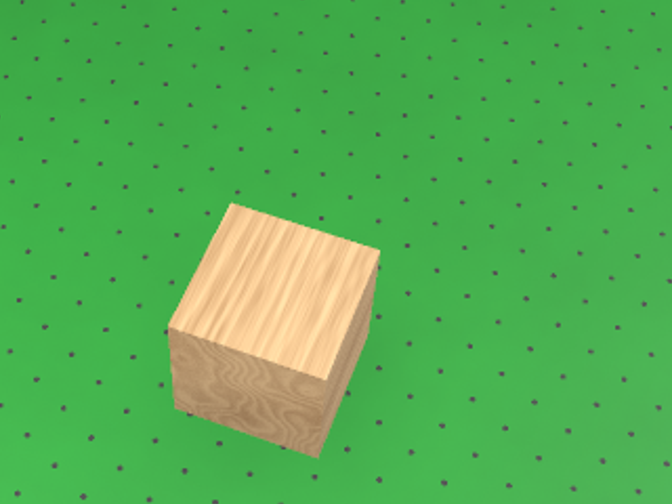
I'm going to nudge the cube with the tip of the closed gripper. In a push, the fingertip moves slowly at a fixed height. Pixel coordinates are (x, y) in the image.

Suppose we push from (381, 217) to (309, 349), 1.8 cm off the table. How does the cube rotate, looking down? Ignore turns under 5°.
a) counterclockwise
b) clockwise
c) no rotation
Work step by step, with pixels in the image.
In the image, it goes mostly down.
The center of mass is at (274, 331). Projected to the push's height, it's at (274, 348).
The push's line passes right of the center of mass.
Pushing down, right of the center of mass, turns it clockwise.
Answer: b
